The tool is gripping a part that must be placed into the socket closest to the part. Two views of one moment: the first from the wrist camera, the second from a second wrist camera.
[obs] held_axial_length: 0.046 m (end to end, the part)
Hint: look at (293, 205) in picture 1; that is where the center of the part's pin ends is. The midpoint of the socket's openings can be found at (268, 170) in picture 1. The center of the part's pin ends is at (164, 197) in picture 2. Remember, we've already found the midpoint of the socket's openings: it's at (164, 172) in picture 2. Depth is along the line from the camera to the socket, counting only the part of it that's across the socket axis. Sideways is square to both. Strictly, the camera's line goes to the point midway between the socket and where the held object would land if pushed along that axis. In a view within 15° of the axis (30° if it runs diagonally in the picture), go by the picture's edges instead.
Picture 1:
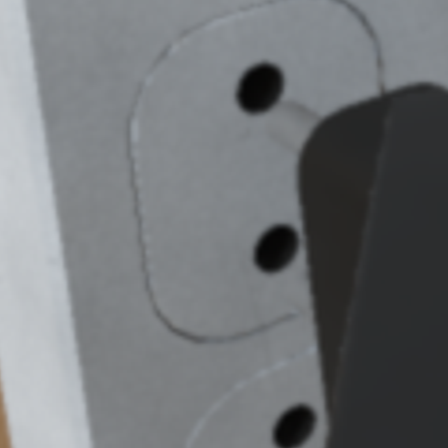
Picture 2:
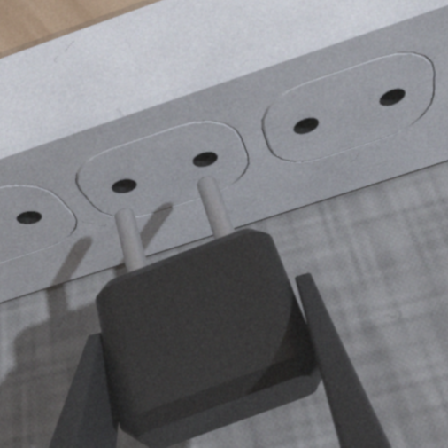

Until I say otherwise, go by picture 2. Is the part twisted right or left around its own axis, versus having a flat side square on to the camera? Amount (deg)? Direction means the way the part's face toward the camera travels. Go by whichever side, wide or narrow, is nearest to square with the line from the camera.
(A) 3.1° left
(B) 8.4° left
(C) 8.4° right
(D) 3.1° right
B
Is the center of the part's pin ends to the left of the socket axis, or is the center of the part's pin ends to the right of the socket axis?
left
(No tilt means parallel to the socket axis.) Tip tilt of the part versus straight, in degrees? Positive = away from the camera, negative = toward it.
+1.7°
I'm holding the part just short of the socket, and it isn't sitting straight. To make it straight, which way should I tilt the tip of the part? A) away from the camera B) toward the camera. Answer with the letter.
B
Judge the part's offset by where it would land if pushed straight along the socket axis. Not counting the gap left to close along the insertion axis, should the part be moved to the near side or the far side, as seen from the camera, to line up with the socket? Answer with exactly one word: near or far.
far
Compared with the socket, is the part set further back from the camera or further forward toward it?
Further forward
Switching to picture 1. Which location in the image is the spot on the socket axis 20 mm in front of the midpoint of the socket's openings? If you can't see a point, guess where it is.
(371, 250)
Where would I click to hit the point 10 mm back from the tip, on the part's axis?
(342, 241)
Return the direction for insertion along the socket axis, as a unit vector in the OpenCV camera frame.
[-0.56, -0.23, 0.80]
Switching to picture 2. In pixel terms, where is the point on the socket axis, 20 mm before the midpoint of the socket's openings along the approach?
(182, 253)
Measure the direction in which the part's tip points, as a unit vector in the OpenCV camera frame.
[-0.25, -0.75, 0.62]
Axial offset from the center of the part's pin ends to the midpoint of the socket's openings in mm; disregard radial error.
6.4 mm
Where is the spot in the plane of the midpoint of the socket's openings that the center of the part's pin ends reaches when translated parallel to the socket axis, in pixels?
(159, 172)
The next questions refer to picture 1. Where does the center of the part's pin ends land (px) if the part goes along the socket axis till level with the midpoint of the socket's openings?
(262, 180)
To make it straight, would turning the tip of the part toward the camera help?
Yes
